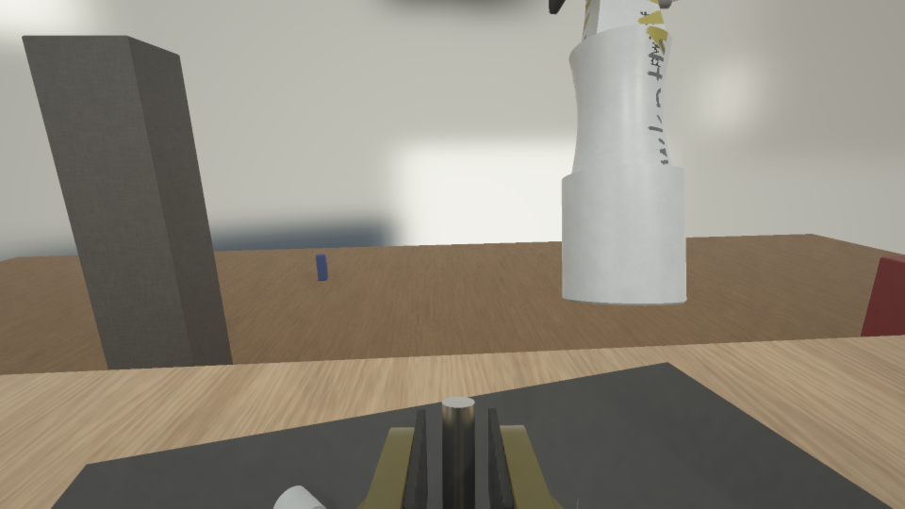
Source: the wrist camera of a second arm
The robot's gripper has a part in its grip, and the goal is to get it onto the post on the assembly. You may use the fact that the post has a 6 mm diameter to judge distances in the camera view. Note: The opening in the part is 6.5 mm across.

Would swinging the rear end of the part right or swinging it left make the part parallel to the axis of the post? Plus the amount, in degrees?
0 degrees
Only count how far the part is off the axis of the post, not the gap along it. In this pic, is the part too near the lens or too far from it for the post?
Too near
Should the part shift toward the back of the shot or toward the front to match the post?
Toward the back
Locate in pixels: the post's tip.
(458, 401)
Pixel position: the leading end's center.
(621, 300)
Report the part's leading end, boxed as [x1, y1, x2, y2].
[562, 295, 685, 305]
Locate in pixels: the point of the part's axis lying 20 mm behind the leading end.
(619, 169)
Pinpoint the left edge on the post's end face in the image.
(442, 401)
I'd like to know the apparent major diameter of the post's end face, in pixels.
33
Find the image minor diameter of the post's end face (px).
11
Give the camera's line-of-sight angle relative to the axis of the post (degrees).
72
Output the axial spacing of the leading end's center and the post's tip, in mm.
19.7
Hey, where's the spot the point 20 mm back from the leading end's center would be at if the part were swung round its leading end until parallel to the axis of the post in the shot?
(619, 169)
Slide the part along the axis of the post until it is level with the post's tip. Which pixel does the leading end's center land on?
(622, 429)
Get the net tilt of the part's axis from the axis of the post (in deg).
0
